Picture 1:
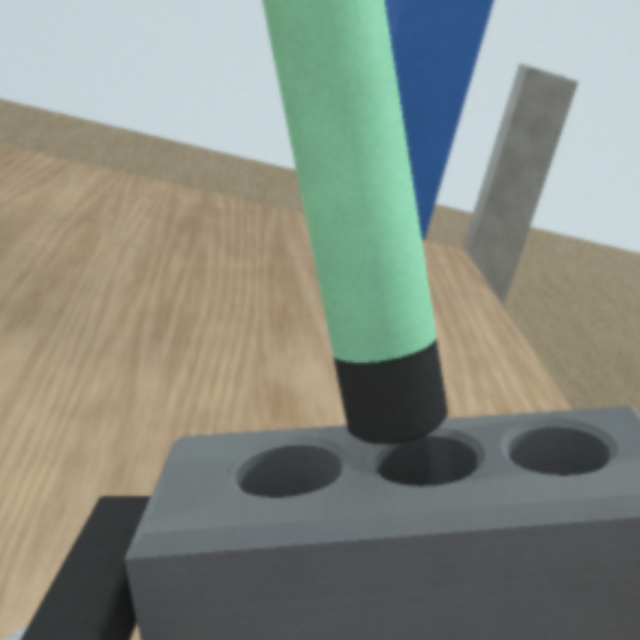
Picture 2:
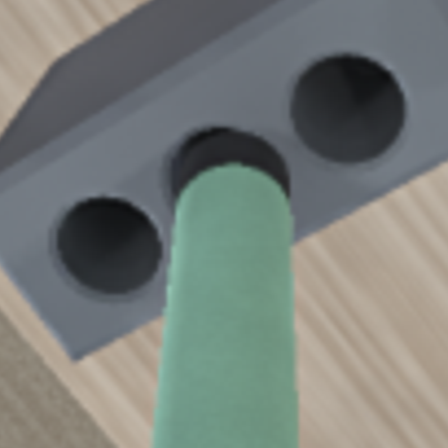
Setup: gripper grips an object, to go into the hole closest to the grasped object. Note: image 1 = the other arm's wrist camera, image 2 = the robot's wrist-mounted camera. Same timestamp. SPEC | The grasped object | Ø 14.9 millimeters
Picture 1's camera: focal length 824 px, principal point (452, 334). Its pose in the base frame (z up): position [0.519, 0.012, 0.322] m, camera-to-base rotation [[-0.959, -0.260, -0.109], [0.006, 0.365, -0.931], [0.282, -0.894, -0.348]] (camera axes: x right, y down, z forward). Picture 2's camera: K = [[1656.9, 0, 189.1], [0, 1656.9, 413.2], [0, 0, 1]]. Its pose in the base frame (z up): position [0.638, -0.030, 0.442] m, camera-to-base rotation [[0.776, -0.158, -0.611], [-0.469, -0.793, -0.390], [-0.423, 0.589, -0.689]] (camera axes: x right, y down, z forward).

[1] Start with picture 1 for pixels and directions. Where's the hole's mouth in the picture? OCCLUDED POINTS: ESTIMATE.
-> (426, 454)

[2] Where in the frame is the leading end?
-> (398, 424)

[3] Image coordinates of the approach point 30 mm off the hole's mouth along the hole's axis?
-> (419, 263)

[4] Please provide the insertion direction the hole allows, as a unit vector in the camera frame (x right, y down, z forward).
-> [0.02, 0.93, 0.36]

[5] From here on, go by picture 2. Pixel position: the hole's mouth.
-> (222, 183)

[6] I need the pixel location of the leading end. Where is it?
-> (234, 180)

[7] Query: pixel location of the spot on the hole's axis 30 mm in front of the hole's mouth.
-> (185, 279)

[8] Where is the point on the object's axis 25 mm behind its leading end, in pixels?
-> (231, 260)

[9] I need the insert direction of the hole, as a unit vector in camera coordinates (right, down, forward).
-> [0.17, -0.52, 0.84]

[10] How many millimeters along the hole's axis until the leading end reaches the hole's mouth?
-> 6.0 mm

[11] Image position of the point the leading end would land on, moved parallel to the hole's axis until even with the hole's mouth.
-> (241, 162)

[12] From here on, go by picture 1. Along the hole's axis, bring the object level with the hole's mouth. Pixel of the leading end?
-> (400, 460)

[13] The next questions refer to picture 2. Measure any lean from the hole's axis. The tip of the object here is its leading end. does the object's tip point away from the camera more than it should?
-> yes

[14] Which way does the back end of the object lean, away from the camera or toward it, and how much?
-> Toward the camera, 3.0 degrees.

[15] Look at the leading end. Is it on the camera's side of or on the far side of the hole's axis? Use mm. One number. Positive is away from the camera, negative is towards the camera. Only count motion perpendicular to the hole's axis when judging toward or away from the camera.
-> -3.9

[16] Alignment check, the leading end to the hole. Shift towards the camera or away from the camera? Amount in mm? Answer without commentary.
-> 3.9 mm away

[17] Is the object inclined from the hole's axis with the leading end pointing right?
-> no

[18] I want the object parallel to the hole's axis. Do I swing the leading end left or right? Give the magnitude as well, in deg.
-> 7.2 degrees right

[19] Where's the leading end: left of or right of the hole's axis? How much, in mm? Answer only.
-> 1.3 mm right

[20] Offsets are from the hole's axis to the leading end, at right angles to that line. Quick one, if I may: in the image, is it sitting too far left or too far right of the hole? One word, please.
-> right

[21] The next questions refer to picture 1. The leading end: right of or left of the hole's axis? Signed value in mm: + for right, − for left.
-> -3.9

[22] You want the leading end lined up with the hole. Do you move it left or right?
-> right
